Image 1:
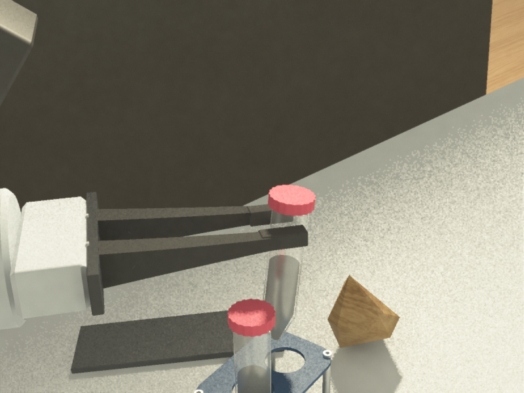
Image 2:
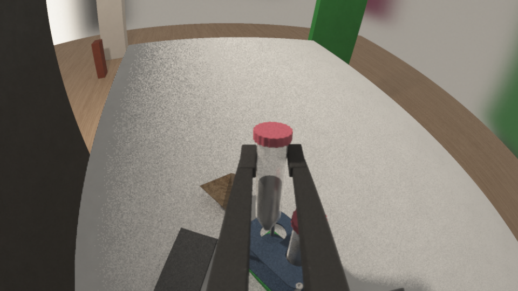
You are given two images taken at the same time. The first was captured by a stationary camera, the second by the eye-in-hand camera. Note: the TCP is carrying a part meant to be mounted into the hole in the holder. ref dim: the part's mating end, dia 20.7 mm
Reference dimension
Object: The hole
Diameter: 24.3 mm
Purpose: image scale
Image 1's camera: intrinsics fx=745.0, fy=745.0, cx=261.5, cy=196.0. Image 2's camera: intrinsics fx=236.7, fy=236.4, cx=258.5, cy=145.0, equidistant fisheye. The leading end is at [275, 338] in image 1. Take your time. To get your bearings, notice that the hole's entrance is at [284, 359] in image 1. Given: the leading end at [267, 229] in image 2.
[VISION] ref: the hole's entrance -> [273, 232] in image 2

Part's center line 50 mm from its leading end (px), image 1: [283, 267]
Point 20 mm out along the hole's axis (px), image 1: [285, 332]
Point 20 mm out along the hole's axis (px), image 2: [274, 219]
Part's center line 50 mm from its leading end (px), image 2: [269, 185]
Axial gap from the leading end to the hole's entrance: 11.5 mm
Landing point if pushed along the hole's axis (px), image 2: [266, 236]
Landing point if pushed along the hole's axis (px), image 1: [275, 354]
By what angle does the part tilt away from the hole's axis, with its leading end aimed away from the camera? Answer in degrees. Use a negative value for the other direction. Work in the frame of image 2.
-6
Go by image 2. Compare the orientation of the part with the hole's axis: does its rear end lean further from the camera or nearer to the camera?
Further
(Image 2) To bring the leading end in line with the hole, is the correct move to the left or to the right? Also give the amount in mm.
Right, 5.9 mm
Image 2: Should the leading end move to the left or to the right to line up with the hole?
Right
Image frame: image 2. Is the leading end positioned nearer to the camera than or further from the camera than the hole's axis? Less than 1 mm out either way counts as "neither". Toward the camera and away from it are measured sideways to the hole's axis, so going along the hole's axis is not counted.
Nearer
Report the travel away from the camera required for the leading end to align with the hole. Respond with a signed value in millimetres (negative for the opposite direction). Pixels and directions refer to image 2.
4.8
